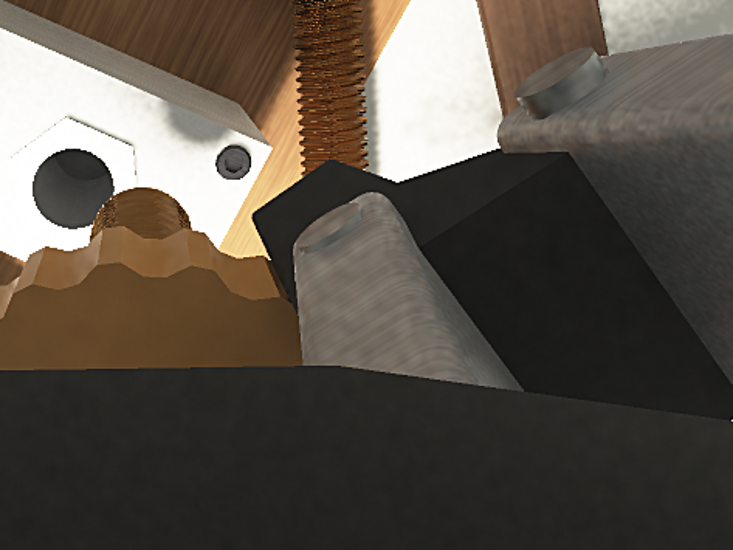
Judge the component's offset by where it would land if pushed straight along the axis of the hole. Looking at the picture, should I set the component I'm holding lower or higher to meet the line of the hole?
lower

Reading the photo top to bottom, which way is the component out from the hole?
Toward the top

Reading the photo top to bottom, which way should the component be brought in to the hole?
Toward the bottom

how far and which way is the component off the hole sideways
14 mm right

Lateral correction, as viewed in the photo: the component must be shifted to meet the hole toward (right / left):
Left

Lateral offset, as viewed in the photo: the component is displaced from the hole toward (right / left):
Right
